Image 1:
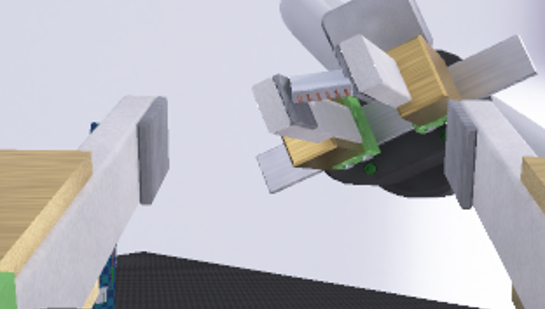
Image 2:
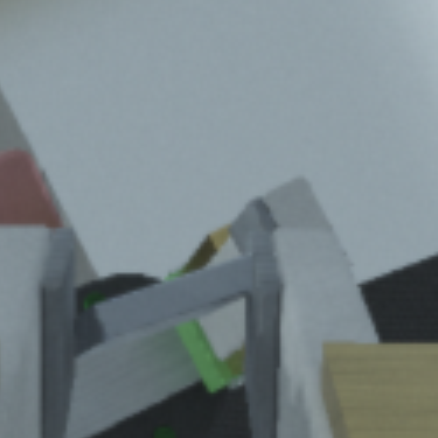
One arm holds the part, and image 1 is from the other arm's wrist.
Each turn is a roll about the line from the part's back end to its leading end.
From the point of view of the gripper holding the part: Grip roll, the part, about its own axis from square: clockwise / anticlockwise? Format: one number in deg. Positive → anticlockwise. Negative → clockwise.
20
